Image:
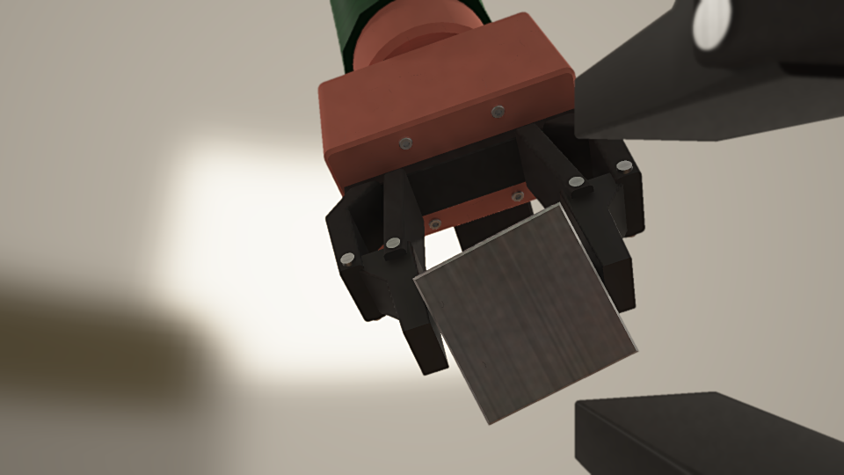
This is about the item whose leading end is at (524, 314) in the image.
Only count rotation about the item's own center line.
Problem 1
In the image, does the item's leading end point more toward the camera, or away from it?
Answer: Toward
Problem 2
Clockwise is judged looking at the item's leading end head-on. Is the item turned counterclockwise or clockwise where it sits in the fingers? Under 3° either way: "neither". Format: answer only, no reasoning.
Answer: Counterclockwise
